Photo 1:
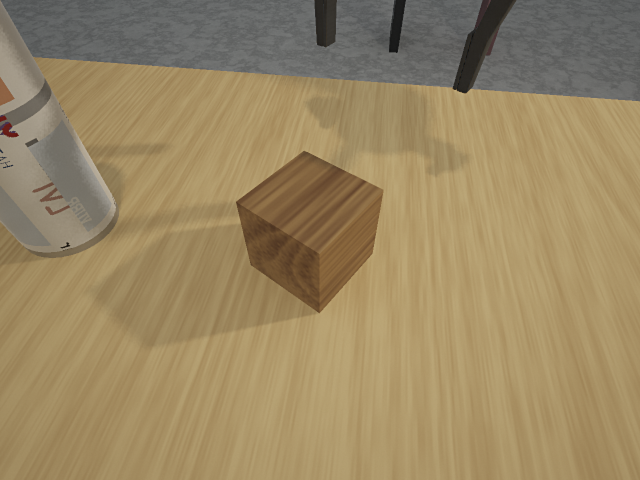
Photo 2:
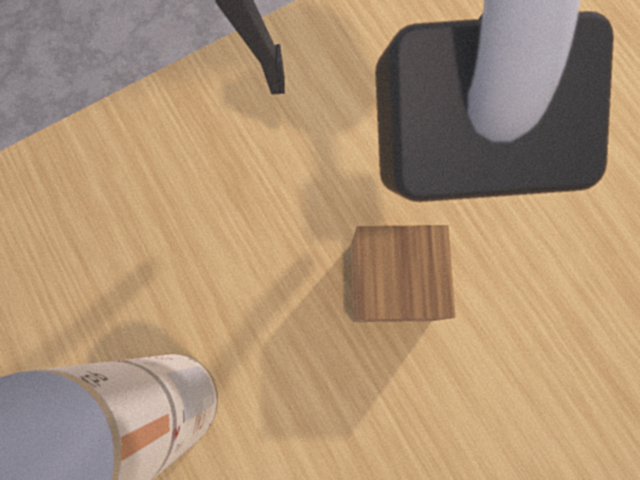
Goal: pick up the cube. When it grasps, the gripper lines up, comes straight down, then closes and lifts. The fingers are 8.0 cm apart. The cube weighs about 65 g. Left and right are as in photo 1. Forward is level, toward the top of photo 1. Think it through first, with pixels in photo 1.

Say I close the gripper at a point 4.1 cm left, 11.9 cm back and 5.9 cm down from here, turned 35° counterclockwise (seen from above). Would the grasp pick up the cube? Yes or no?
Open fingertips: [230, 302] and [398, 307]
Their height above the table: 0.8 cm
Way in: clear.
The fingers overlap it by 3.9 cm from their tips.
They meet a corner or a slope.
That's too steep for friction to hold.
Answer: No
